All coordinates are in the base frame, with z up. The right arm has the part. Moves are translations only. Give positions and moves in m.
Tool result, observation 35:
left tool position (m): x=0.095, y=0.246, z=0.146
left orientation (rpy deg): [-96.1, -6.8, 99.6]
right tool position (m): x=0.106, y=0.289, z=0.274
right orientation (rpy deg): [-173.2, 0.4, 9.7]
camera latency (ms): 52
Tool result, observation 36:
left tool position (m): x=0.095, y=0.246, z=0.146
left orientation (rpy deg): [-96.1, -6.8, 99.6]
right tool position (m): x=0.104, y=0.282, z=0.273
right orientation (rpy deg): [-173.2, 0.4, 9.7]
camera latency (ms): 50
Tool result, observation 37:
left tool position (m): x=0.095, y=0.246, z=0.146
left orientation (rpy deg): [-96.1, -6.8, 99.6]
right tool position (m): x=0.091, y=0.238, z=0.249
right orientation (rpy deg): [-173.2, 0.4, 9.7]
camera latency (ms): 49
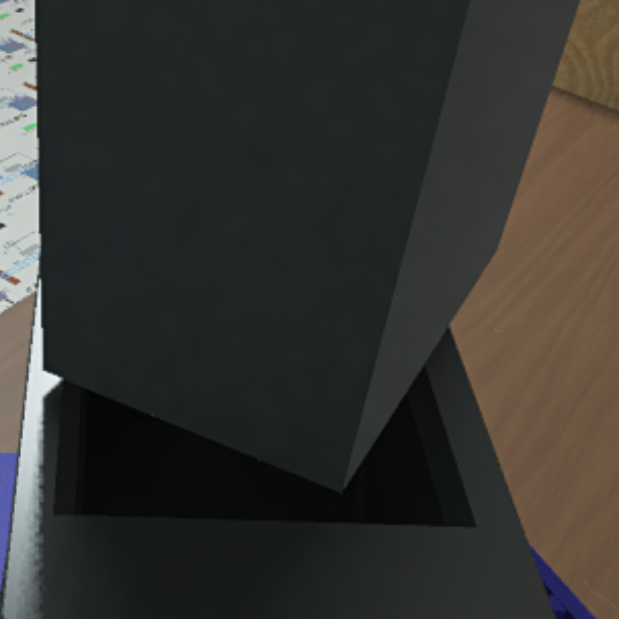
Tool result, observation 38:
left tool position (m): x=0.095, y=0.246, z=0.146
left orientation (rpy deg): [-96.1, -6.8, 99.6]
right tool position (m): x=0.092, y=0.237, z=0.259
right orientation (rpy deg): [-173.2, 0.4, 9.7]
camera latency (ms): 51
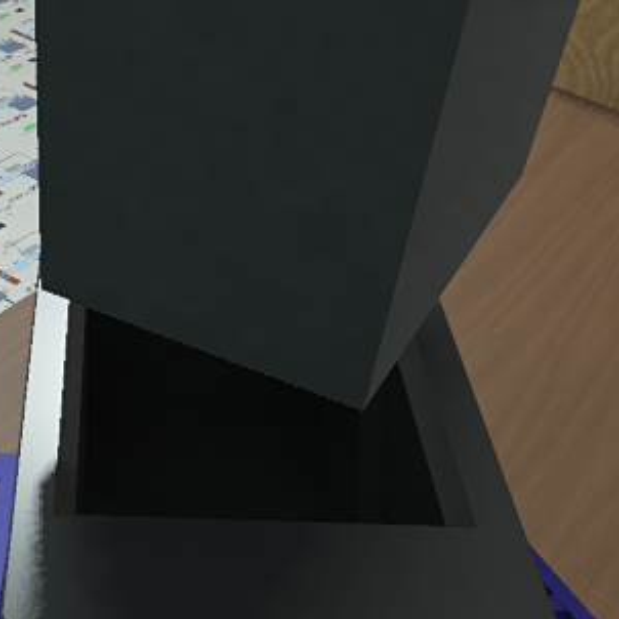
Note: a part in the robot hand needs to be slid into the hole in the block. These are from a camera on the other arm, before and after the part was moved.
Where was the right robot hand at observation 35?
x=0.106, y=0.289, z=0.274
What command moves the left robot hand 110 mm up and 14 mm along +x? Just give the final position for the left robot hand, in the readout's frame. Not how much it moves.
x=0.109, y=0.246, z=0.256
